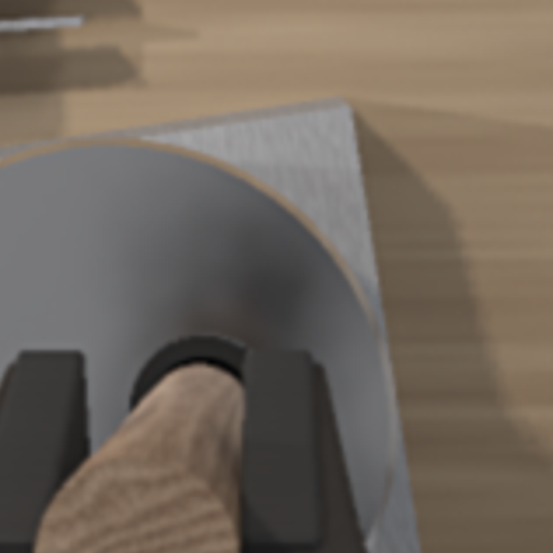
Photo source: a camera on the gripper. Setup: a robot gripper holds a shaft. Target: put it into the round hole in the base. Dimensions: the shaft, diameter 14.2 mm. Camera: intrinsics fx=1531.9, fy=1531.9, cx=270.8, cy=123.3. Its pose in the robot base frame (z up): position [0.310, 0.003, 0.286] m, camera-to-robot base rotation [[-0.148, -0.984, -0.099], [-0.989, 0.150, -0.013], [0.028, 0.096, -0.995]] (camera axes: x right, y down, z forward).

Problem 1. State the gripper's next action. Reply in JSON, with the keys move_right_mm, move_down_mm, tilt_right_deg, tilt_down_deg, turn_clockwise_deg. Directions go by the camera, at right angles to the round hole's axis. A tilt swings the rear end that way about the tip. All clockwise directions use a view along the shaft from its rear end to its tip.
{"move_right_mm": 0.0, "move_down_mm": -0.2, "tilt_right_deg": 0, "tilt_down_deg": 0, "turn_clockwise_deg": 0}
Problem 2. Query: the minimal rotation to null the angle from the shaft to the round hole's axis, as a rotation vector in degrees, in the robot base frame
[0, 0, 0]
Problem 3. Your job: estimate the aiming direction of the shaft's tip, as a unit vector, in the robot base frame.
[-0.19, 0.00, -0.98]
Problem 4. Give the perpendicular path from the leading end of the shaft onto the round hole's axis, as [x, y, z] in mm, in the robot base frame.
[0.2, 0.0, 0.0]
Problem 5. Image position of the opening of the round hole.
(202, 409)
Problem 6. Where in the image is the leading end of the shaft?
(198, 421)
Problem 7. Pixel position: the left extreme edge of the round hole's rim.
(149, 409)
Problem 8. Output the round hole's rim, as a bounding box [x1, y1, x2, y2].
[149, 356, 255, 463]
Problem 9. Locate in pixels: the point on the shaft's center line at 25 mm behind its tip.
(188, 444)
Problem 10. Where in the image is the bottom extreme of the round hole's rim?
(202, 463)
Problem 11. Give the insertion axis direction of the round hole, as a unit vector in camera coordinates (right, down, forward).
[0.00, 0.09, 1.00]
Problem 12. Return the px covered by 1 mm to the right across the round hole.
7.2
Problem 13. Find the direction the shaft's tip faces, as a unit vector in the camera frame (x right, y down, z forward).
[0.00, 0.09, 1.00]
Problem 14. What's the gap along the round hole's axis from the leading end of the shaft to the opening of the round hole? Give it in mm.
Can't tell exactly from nearly end-on: probably 3 to 25 mm. A look from the side would help.
